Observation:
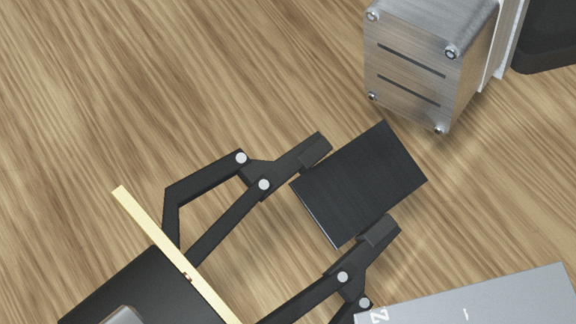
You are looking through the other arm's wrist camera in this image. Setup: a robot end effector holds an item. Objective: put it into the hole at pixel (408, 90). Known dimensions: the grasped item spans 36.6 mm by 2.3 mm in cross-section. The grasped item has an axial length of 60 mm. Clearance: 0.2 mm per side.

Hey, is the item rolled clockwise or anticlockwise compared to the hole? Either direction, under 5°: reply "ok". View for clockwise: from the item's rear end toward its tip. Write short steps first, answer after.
Across its tip, its midline runs from [383, 119] to [427, 180]
Matched to the hole, that would run from [379, 127] to [433, 173]
So it's rolled about 24° clockwise
Answer: clockwise
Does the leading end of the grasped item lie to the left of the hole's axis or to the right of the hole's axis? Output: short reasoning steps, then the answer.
Tip at [405, 149], hole at [408, 90]
Gap along the axis ≈ 29.4 mm
Pushed straight in, it lands at [435, 106]
Its miss has a component of 31.9 px to the right
Scale that way ≈ 1.99 px/mm
Offset = 31.9 / 1.99 = 16.0 mm
Answer: right
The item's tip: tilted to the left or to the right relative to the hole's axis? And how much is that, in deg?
right, 17°
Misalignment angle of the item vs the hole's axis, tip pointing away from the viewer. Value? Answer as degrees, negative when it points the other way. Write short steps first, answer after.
If it were straight, the item would be seen about 63° from end-on
It's seen about 58° from end-on
Its rear end leans 63 - 58 = 5° toward the viewer, so its tip points away from the viewer
Answer: 5
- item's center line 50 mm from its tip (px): [328, 205]
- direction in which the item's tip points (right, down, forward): [0.74, -0.53, 0.42]
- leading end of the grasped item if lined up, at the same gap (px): [377, 132]
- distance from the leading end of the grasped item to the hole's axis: 16.2 mm
